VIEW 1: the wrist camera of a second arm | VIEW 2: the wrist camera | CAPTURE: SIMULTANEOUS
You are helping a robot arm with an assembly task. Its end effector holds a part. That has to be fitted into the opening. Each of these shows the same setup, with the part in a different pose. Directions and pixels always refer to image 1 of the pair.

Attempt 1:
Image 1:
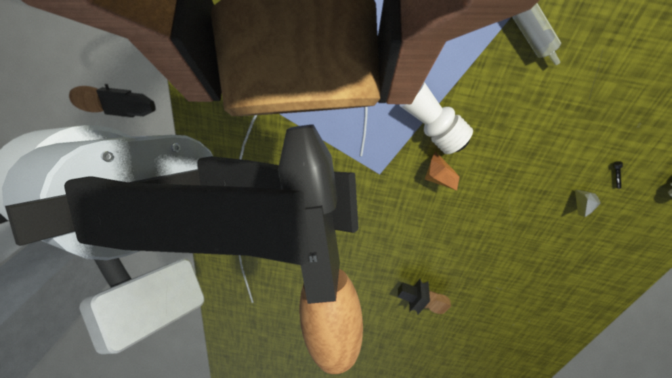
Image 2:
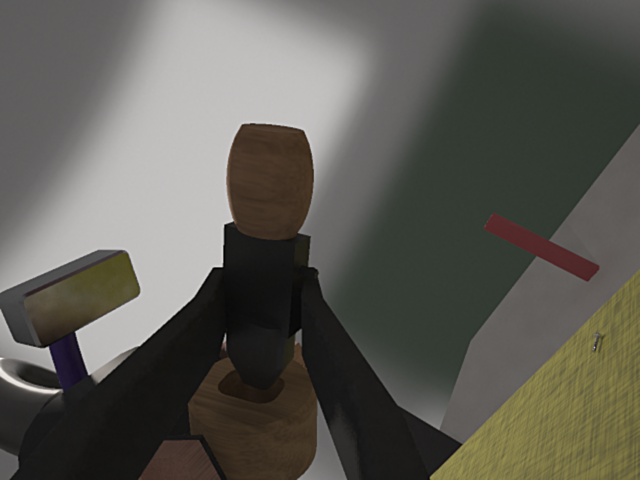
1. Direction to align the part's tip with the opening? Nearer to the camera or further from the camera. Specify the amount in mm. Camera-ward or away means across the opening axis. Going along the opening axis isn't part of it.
Nearer, 4.9 mm
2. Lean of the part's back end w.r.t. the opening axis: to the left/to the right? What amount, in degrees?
Right, 3.9°
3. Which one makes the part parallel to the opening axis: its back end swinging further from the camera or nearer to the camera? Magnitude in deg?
Nearer, 2.5°
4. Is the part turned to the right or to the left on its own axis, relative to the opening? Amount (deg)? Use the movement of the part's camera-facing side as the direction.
Right, 6.9°
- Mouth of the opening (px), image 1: (303, 111)

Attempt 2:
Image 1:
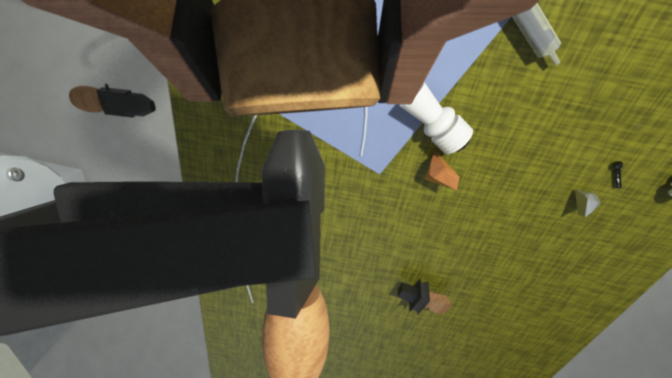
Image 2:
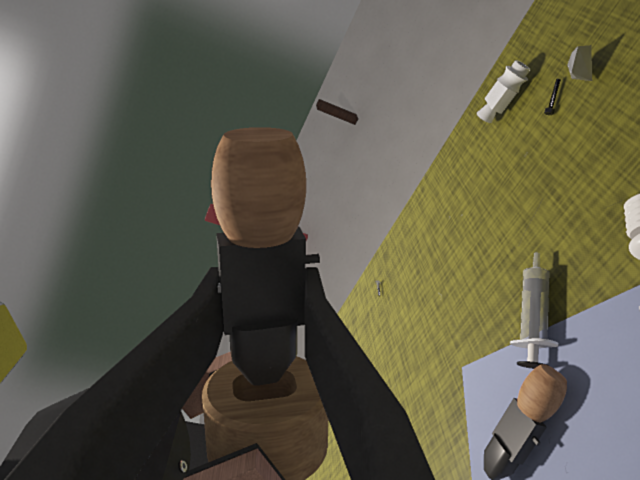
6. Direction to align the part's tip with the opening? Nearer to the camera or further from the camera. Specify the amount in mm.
Nearer, 0.7 mm
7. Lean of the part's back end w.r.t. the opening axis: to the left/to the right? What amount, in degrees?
Left, 5.1°
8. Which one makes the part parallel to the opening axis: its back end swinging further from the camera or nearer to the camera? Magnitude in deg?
Nearer, 1.4°
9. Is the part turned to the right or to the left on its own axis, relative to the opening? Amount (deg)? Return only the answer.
Left, 2.9°
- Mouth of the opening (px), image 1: (303, 111)

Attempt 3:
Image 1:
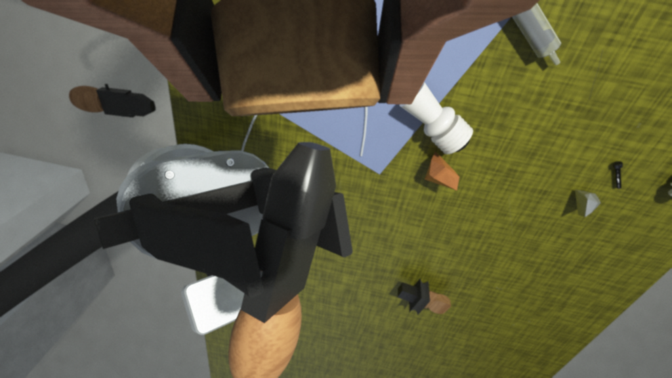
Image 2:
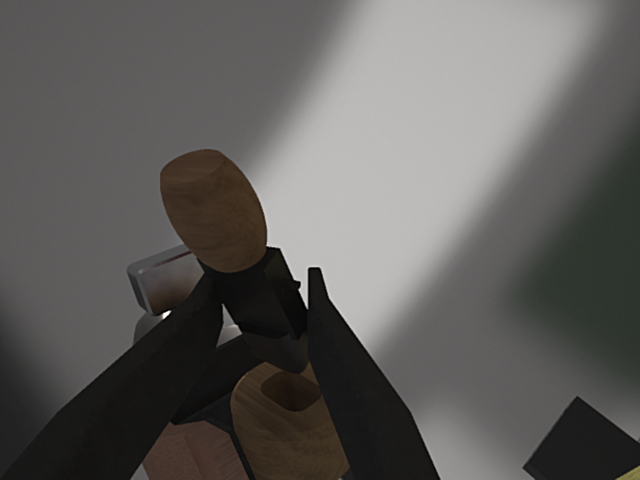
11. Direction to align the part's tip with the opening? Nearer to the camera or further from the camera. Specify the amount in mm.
Further, 0.6 mm
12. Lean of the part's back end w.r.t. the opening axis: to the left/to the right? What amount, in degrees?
Left, 19.1°
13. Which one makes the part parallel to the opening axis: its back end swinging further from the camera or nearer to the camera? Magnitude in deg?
Nearer, 5.3°
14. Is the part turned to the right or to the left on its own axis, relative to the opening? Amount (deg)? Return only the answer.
Left, 12.6°
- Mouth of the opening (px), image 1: (303, 111)

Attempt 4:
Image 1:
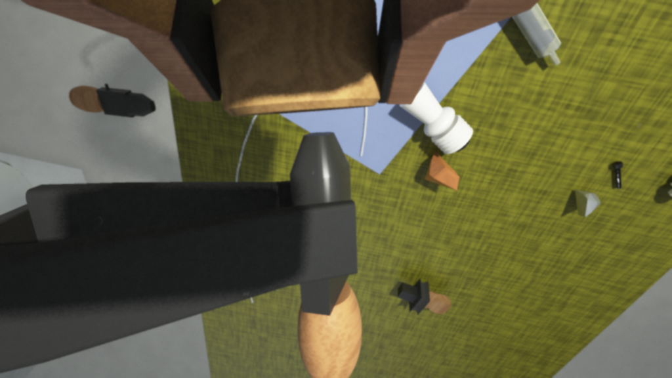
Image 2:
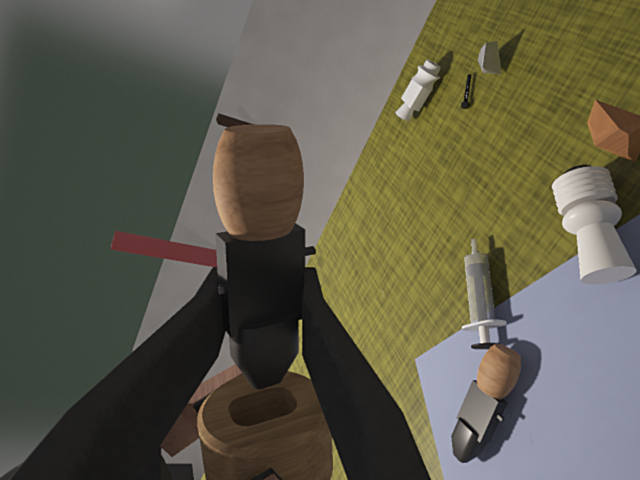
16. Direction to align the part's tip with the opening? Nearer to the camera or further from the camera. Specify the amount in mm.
Nearer, 1.8 mm
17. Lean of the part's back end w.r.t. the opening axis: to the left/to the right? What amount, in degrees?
Left, 1.4°
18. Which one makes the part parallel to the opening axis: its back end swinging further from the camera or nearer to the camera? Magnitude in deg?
Nearer, 2.8°
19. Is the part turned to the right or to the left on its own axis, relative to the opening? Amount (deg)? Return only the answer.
Left, 5.1°
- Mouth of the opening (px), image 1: (303, 111)

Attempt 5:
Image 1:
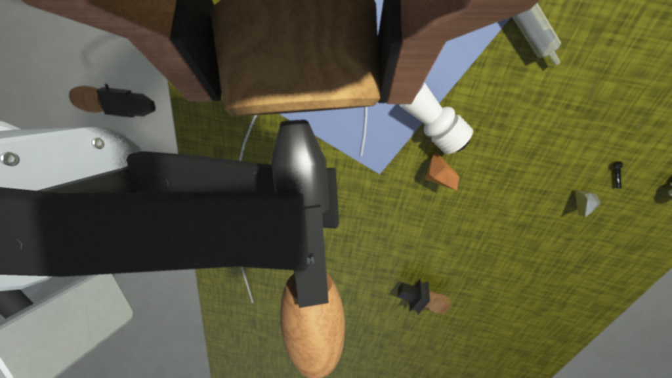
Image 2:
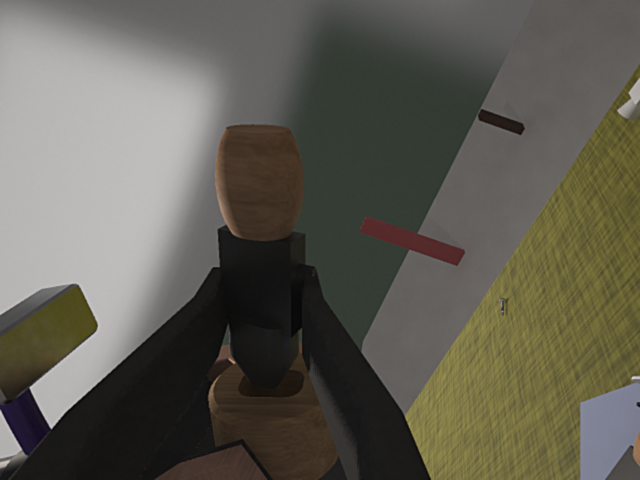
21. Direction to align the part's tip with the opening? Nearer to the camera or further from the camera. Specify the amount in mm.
Further, 0.6 mm
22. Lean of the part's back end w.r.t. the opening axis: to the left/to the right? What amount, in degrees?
Left, 0.3°
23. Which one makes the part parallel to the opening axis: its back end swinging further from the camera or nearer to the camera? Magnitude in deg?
Nearer, 4.3°
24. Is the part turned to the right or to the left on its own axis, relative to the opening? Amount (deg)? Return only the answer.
Right, 21.1°
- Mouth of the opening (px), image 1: (303, 111)

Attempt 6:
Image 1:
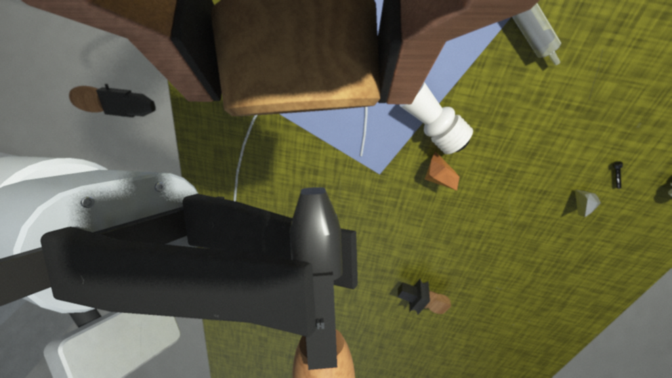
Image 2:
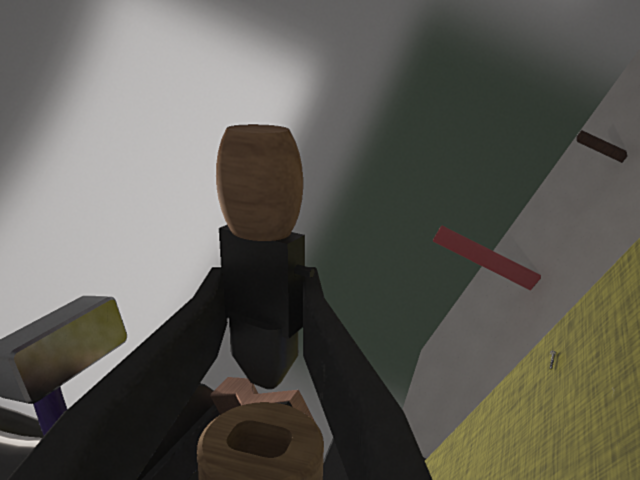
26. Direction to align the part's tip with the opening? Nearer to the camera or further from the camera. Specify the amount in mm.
Nearer, 2.2 mm
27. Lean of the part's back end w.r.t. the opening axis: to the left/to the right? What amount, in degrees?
Left, 1.8°
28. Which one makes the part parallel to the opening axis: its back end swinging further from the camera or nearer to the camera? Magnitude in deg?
Further, 0.2°
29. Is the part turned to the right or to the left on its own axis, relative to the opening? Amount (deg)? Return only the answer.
Right, 14.6°
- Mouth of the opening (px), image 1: (303, 111)
